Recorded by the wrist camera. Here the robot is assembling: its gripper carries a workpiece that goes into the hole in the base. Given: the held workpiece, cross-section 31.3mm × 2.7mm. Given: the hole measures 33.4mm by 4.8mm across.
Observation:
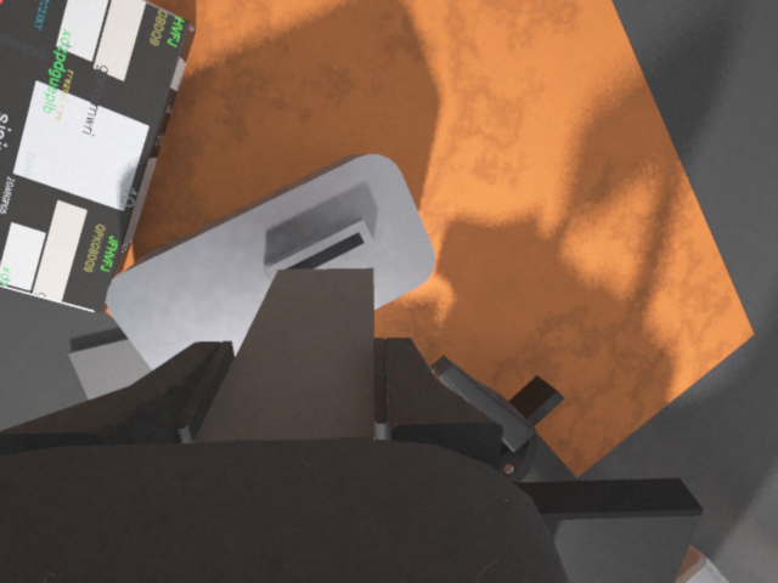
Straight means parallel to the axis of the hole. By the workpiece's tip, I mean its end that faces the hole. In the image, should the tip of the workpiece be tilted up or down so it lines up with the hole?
down
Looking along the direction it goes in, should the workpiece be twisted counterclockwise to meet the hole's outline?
Yes.
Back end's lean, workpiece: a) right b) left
b
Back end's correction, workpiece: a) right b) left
a
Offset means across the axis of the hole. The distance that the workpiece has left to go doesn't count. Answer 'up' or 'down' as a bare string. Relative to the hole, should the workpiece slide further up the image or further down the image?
up
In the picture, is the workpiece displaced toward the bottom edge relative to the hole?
Yes
